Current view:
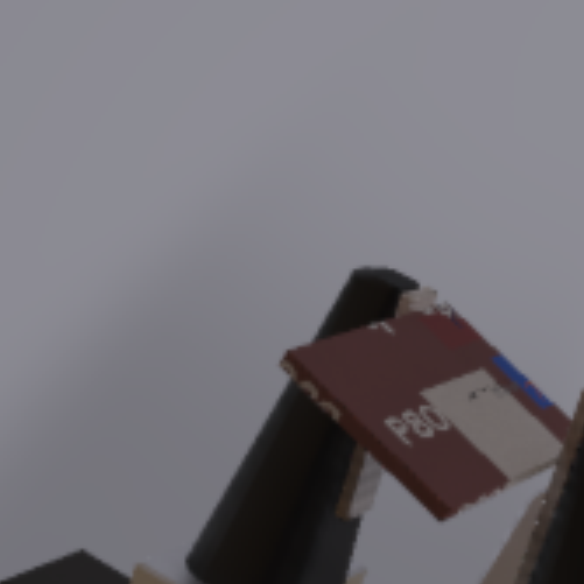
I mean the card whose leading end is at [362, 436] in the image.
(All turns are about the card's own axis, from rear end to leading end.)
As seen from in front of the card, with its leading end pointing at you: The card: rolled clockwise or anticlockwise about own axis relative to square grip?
clockwise

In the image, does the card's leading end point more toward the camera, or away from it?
toward
